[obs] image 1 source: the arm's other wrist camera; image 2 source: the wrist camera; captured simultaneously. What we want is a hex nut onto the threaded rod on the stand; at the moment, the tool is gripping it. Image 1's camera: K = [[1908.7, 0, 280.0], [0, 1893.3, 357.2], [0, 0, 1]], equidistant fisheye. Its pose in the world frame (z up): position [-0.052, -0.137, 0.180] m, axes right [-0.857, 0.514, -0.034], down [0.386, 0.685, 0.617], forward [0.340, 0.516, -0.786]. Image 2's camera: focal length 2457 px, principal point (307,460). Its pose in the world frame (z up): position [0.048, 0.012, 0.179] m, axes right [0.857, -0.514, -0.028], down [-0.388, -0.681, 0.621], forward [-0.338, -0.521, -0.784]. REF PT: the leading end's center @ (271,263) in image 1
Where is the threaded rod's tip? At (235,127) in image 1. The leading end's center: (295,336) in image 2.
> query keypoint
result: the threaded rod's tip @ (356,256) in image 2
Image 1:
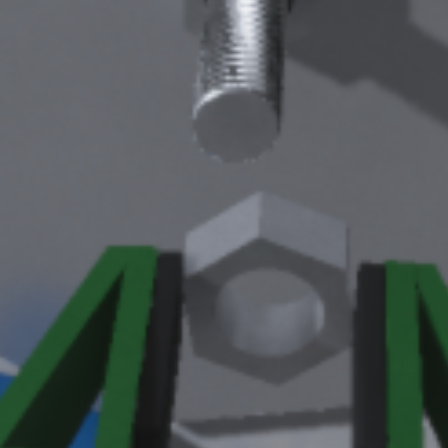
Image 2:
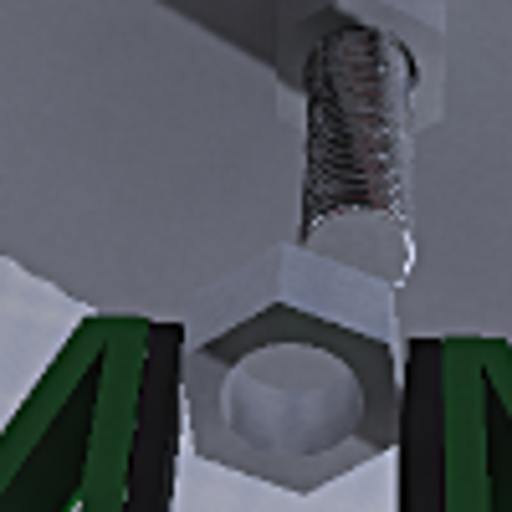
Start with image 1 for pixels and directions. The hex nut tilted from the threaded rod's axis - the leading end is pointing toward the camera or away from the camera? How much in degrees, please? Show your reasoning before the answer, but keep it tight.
Leading end at (271,263)
10 mm back along its center line: (266,338)
If it were straight, that would be at (266,338)
The difference has a component of 0.2 px away from the camera
At about 10.22 px/mm, that's 0.2 / 10.22 = 0.0 mm
Its rear end leans asin(0.0 / 10) = 0° that way
=> 0°

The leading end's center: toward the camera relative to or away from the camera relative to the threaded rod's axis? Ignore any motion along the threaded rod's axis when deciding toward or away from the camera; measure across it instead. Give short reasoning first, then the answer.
Image 1: leading end at (271,263), threaded rod at (235,127)
Image 2: leading end at (295,336), threaded rod at (356,256)
Let g be the gap along the axis, d the offset away from image 1's camera, and s the offset to the right in image 1
s ≈ 4.0 mm
In image 1 it looks 10.8 mm out along the axis: 0.52 g + 0.85 d - 0.02 s = 10.8
In image 2 it looks 5.1 mm out along the axis: 0.55 g - 0.83 d - 0.06 s = 5.1
Solving: g = 15.1 mm, d = 3.6 mm
=> Away

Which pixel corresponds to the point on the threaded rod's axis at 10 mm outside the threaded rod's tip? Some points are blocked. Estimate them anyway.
(228,189)

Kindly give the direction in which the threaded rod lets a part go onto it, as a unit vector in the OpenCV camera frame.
[0.03, -0.62, 0.79]

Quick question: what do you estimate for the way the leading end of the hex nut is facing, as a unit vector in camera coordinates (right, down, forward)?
[0.03, -0.62, 0.78]

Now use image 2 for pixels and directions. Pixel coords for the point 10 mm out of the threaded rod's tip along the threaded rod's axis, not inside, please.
(354,341)

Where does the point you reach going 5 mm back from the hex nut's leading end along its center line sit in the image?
(292,383)

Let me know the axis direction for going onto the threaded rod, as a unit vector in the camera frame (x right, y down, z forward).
[0.03, -0.62, 0.78]

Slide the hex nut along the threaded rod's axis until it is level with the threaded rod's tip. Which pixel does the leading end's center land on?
(302,207)

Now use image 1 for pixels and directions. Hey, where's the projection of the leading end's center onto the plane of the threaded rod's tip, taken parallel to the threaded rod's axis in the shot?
(277,165)

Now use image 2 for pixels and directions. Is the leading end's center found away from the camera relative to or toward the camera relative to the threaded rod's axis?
Toward

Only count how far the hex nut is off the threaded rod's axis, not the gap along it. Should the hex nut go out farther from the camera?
Yes
